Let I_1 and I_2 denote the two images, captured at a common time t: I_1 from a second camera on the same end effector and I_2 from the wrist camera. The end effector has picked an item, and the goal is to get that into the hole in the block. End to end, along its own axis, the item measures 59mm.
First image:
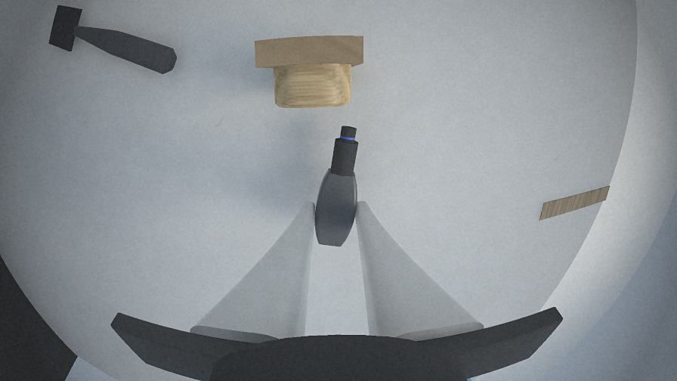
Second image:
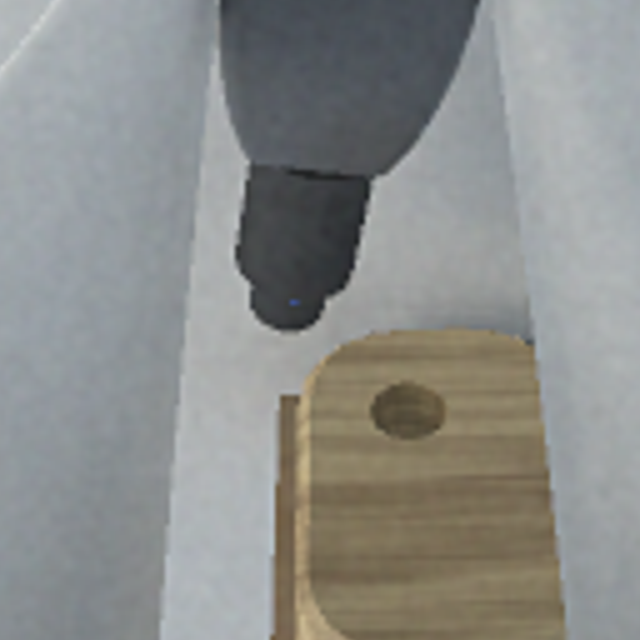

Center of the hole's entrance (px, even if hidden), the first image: (323, 98)
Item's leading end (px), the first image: (349, 127)
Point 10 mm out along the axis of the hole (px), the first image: (323, 121)
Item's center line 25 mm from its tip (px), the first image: (340, 180)
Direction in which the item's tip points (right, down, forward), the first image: [0.15, -0.91, -0.37]
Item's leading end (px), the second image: (286, 305)
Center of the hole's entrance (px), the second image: (408, 410)
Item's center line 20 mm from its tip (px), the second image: (316, 145)
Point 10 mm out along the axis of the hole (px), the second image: (409, 337)
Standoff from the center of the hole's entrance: 13 mm
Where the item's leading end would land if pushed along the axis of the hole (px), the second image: (291, 401)
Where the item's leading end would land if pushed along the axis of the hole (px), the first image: (349, 98)

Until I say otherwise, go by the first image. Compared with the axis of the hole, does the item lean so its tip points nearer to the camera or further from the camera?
Further

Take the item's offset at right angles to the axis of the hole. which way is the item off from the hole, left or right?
right

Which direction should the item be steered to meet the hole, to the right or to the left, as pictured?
It should be steered to the left.

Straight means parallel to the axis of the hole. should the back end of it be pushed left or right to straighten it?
right

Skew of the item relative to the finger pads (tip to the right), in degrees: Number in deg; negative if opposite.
9
